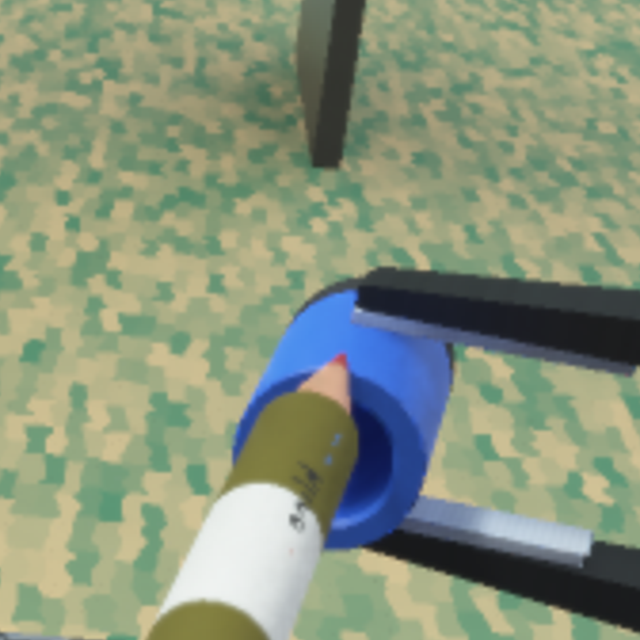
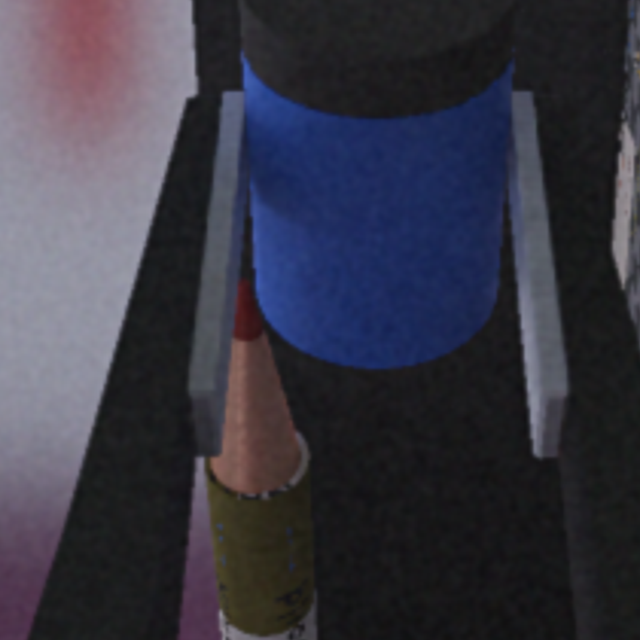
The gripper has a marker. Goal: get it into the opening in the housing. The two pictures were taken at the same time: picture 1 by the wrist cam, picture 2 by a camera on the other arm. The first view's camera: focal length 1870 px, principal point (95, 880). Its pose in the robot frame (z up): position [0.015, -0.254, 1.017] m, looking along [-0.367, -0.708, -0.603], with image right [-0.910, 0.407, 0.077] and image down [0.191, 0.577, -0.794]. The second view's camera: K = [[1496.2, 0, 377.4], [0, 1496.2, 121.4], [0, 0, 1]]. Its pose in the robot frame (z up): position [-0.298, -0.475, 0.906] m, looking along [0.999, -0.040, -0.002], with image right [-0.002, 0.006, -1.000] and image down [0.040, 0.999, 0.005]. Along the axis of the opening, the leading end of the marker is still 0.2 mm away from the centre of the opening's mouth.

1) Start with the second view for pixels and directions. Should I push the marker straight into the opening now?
Not yet. Shift the marker 15.4 mm to the right. Then guide it straight in.
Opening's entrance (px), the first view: (327, 462)
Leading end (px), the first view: (342, 357)
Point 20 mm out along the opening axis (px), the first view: (304, 520)
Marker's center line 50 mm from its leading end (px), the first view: (276, 507)
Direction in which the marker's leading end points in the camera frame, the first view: [0.26, -0.57, 0.78]
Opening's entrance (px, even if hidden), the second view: (377, 283)
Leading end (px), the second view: (243, 282)
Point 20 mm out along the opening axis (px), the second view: (376, 403)
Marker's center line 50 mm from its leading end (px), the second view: (263, 554)
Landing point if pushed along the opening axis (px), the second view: (243, 281)
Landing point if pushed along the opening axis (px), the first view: (342, 357)
